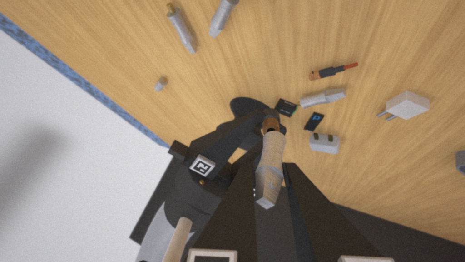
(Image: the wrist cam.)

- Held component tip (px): [275, 133]
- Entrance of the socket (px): [271, 131]
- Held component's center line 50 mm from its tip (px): [267, 183]
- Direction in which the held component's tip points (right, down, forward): [0.26, -0.57, 0.78]
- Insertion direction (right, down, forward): [0.11, -0.59, 0.80]
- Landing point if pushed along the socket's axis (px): [275, 131]
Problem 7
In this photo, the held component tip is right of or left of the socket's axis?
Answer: Right
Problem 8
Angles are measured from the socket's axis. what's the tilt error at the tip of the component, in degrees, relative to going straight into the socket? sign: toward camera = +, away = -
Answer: -2°
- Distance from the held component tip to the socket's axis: 3.2 mm
